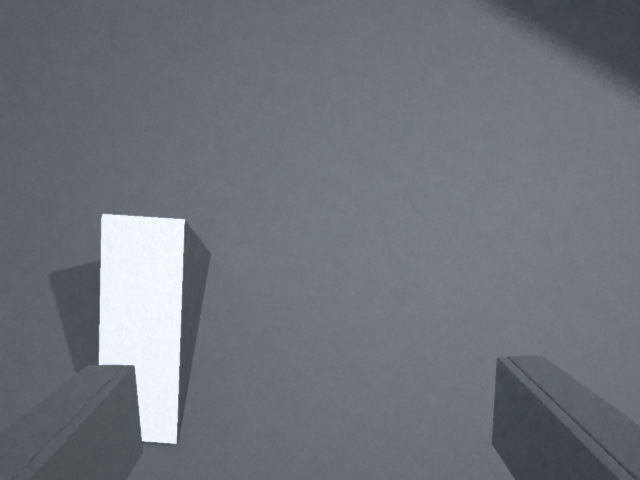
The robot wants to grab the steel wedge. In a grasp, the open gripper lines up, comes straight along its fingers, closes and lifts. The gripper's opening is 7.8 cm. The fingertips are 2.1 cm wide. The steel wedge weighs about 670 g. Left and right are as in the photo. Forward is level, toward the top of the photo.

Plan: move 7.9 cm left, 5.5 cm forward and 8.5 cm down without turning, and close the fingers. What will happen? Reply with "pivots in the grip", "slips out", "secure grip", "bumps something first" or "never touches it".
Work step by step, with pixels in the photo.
Open fingertips: (61, 273) and (230, 270)
Their height above the table: 2.9 cm
Way in: clear.
The fingers overlap it by 1.0 cm from their tips.
Width at the pads: 3.7 cm
Once gripped, the pads press on it head-on.
Weight: about 670 g
Center of mass: (154, 305)
The pads can hold that.
Answer: secure grip
